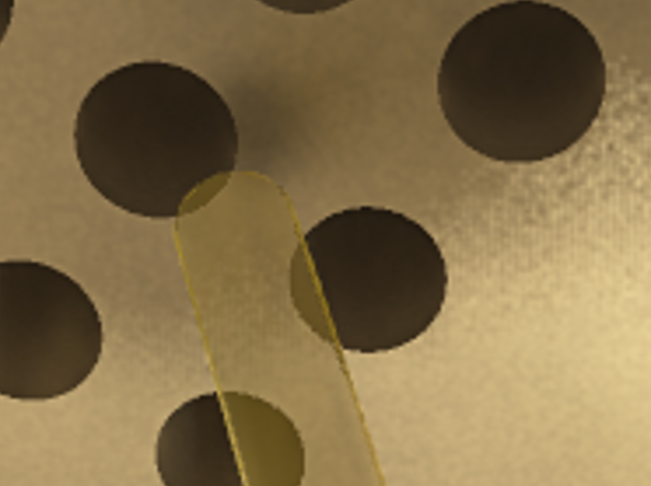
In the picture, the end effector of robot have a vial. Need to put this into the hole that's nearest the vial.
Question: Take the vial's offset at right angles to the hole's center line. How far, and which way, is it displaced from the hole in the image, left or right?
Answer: 6.1 mm right

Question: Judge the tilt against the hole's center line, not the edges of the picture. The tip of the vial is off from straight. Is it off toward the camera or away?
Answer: toward

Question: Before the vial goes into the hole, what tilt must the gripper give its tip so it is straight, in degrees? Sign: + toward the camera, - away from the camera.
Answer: -12°

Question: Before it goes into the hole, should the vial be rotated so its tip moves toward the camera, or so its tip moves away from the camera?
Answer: It should be rotated so its tip moves away from the camera.

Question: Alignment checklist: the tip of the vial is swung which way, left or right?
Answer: left

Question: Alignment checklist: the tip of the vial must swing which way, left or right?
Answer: right

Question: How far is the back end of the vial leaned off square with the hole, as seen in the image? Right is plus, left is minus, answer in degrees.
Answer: 18°
